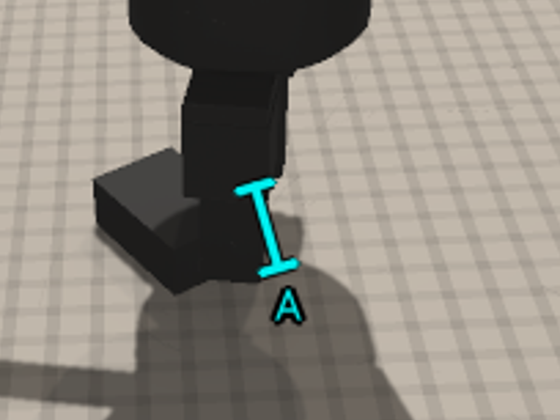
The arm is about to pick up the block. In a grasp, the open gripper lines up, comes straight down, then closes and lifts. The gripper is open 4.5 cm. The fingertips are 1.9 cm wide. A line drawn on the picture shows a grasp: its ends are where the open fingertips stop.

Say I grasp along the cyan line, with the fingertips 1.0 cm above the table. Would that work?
No.
